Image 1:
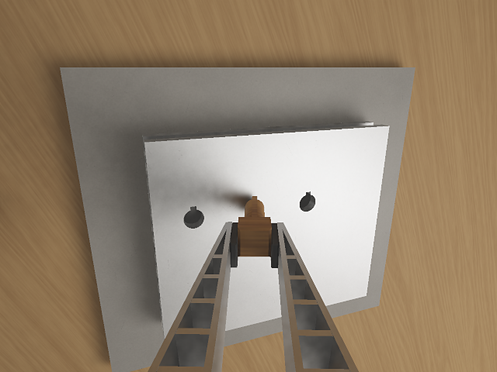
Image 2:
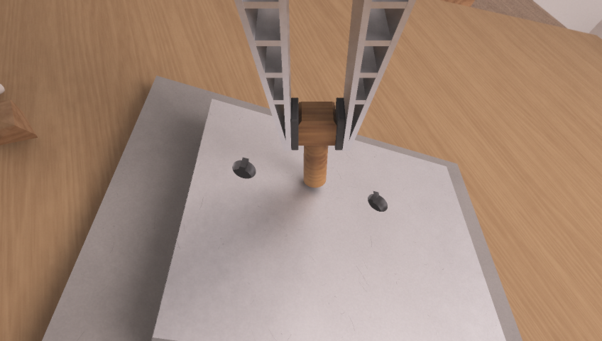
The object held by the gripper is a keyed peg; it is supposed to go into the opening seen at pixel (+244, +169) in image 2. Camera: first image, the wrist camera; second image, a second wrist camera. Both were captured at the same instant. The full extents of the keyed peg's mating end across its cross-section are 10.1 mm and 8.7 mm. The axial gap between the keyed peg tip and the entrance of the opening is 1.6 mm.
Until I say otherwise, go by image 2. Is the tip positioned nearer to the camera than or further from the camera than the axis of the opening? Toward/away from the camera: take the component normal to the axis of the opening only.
further
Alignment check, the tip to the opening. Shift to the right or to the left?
left
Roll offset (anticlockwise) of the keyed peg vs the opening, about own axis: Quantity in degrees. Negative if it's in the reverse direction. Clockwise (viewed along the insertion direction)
0
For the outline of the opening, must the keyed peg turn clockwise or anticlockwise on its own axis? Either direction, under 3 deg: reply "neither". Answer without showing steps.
neither
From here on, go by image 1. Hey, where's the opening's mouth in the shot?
(193, 219)
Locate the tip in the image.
(254, 207)
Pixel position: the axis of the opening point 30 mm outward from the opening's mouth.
(210, 252)
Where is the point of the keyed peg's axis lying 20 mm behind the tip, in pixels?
(254, 227)
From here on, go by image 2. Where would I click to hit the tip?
(314, 179)
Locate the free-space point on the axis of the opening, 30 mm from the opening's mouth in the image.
(268, 108)
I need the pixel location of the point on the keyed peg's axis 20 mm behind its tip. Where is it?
(316, 141)
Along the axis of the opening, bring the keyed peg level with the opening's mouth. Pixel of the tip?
(313, 182)
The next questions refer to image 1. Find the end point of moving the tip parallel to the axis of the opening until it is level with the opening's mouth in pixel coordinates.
(253, 206)
